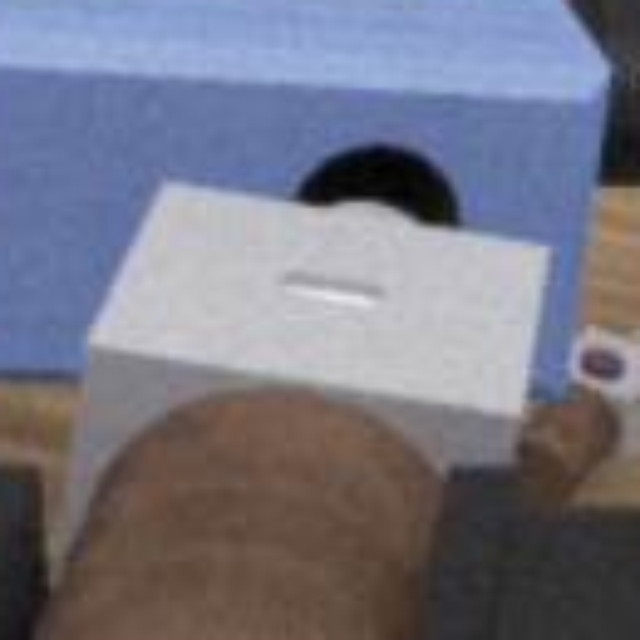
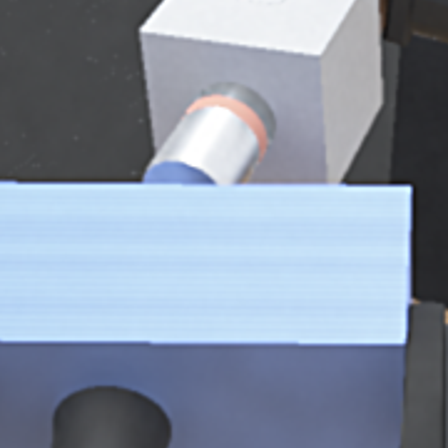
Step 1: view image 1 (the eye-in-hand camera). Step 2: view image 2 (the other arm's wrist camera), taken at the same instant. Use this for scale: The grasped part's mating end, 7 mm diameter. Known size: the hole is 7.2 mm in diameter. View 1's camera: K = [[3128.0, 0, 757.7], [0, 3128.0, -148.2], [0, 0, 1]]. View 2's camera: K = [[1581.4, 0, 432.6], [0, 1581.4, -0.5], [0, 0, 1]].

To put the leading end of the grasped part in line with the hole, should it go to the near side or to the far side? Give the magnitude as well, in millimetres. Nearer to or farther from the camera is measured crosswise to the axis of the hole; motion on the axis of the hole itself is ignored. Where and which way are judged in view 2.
Far side, 0.6 mm
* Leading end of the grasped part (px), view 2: (183, 196)
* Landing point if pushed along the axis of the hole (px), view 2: (171, 253)
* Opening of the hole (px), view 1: (373, 226)
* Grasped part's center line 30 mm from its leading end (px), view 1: (256, 627)
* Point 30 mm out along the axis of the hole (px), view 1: (493, 530)
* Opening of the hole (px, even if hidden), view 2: (152, 255)
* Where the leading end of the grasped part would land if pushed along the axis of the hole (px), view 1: (343, 220)
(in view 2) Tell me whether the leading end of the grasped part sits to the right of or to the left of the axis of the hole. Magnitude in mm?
Right, 1.3 mm
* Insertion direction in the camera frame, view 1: [-0.26, -0.25, 0.93]
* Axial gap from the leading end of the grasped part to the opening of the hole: 6.4 mm
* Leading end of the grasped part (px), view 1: (363, 274)
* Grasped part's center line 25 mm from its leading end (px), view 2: (295, 28)
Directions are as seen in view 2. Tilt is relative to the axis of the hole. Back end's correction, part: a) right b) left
b
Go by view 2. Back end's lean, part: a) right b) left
a
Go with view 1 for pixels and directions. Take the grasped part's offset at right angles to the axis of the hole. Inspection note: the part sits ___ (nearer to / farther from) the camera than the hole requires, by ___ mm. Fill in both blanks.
Nearer to, 0.8 mm
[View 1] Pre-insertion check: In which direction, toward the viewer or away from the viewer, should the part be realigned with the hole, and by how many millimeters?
Away from the viewer, 0.8 mm
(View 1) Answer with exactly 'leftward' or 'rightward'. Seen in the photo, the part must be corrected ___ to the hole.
rightward
